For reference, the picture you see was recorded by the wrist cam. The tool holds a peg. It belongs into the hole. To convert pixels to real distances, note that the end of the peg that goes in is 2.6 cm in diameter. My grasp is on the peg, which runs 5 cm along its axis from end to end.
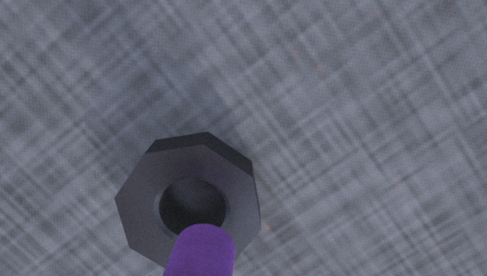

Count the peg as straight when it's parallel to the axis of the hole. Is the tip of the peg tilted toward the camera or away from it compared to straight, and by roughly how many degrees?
Toward the camera, 5°
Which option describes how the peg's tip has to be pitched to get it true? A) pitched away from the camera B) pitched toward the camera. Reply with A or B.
A
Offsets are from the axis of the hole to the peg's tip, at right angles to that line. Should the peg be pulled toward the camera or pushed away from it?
pulled
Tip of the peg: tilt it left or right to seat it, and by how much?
Left by 3°
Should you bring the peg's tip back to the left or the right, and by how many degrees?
The left, 3°
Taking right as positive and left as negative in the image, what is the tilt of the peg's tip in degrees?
3°
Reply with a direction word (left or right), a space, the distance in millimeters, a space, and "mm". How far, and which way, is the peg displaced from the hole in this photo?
right 9.8 mm
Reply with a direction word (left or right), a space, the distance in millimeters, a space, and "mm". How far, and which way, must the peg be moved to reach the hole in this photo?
left 9.8 mm
